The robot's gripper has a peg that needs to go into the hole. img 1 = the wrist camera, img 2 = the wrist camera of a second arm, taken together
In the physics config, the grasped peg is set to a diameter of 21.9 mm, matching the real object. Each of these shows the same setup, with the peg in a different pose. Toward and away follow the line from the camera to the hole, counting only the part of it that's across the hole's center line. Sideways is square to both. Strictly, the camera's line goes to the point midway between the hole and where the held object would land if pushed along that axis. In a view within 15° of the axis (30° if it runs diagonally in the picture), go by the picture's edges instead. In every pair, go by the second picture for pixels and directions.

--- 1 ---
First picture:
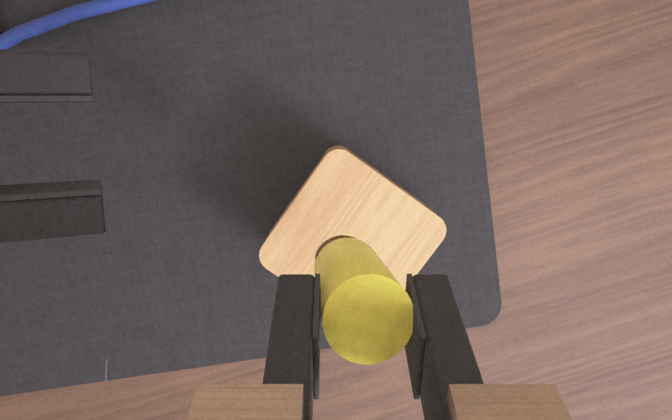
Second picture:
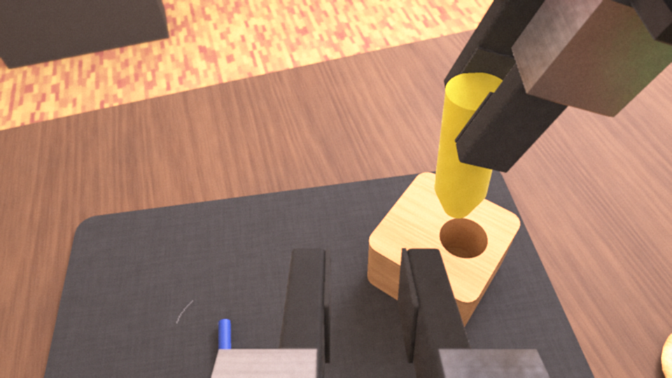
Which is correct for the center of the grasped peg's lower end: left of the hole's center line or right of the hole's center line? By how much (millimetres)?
6.8 mm left
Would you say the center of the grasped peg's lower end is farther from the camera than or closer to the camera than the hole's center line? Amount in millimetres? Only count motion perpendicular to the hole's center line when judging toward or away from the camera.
3.0 mm closer

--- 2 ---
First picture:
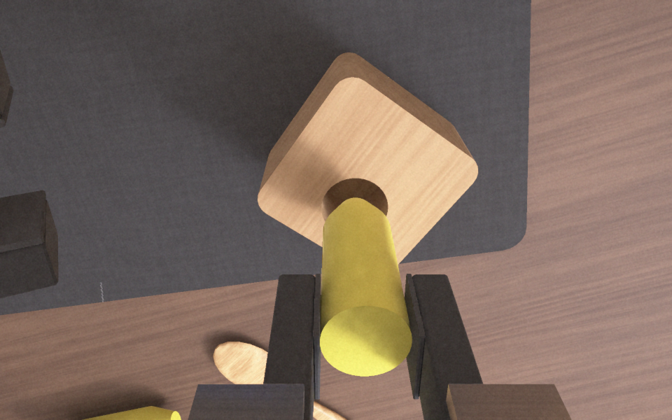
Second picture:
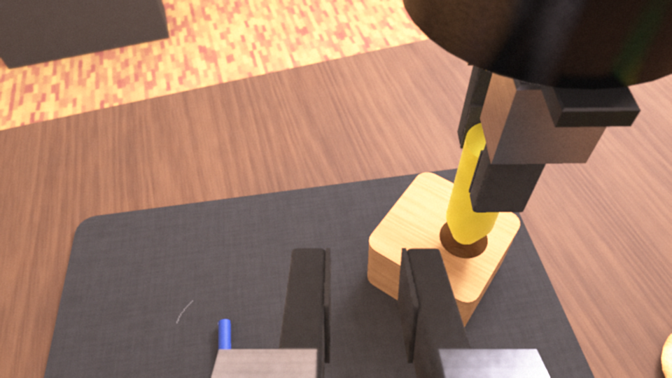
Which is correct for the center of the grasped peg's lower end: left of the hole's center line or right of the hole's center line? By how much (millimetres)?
0.0 mm
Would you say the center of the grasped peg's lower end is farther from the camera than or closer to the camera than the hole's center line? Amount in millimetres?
0.0 mm

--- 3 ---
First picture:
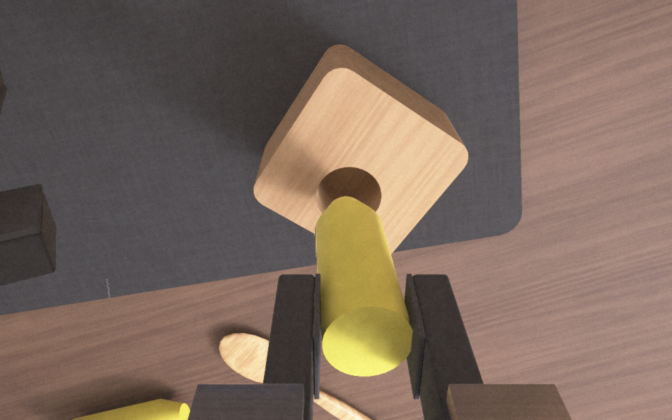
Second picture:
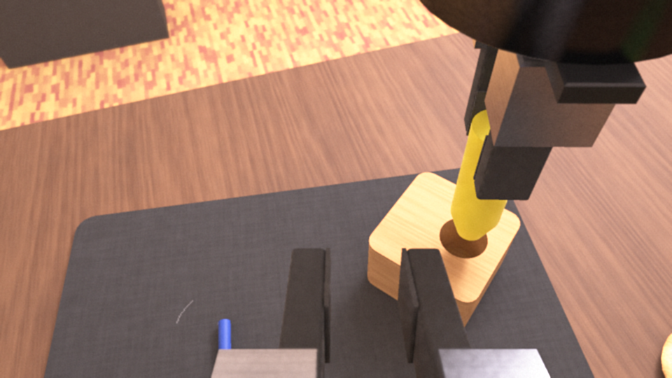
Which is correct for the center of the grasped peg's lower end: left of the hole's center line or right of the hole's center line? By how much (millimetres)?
1.6 mm right
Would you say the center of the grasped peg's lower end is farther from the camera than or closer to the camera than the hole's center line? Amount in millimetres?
0.9 mm closer

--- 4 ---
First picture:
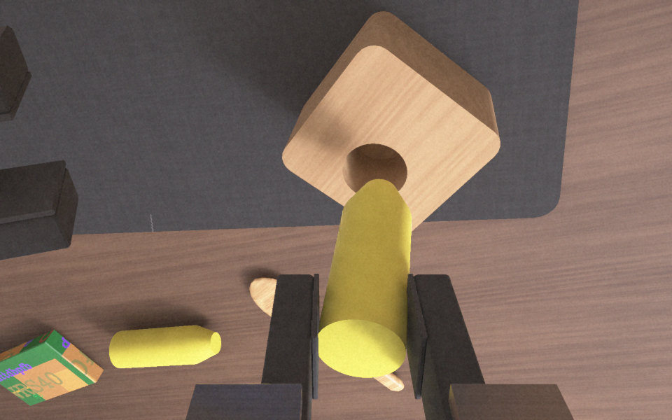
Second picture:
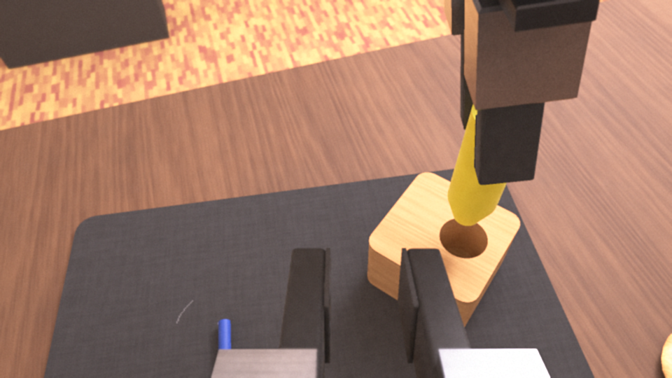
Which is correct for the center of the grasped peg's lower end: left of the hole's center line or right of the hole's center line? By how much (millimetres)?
2.1 mm left
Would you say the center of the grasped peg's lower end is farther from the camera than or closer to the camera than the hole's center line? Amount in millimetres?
2.4 mm farther
